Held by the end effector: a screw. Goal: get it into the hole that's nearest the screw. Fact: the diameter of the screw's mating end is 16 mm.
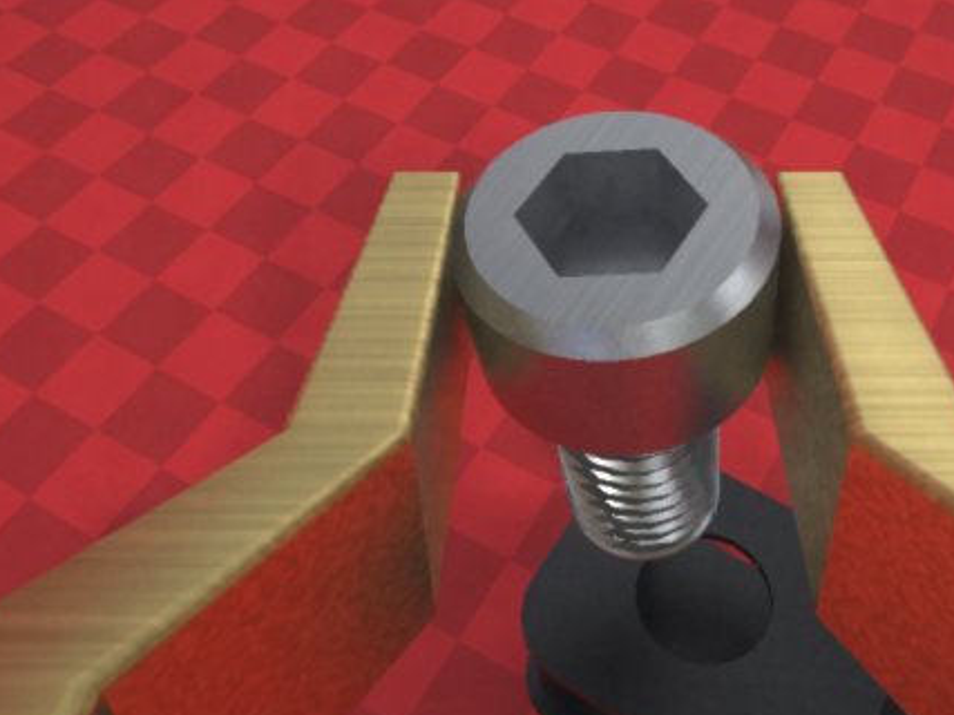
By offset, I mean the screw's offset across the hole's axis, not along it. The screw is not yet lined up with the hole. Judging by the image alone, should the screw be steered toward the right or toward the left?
Toward the right
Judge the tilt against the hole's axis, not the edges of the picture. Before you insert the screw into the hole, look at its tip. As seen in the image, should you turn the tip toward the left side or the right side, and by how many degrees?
The left side, 7 degrees
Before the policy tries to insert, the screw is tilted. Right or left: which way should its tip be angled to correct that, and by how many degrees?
Left, 7 degrees
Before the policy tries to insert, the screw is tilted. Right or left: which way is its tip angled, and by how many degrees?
Right, 7 degrees
